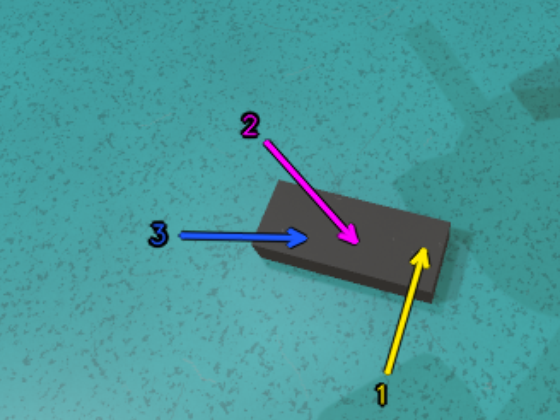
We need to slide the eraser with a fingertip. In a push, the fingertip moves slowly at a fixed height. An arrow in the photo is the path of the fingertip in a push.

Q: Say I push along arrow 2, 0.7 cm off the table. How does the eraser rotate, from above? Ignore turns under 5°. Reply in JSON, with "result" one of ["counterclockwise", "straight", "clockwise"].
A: {"result": "counterclockwise"}
